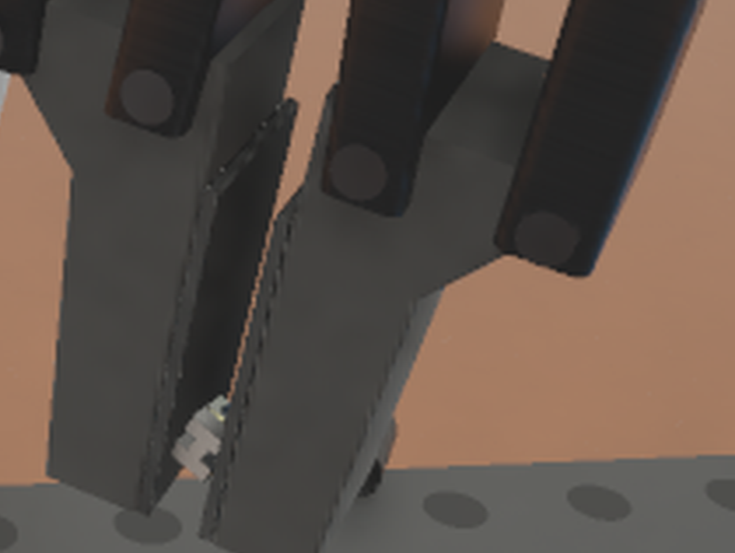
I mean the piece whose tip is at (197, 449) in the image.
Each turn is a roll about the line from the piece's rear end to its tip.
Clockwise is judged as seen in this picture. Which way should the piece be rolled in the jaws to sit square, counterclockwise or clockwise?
Counterclockwise
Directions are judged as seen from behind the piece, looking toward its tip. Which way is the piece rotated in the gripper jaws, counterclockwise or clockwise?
Counterclockwise
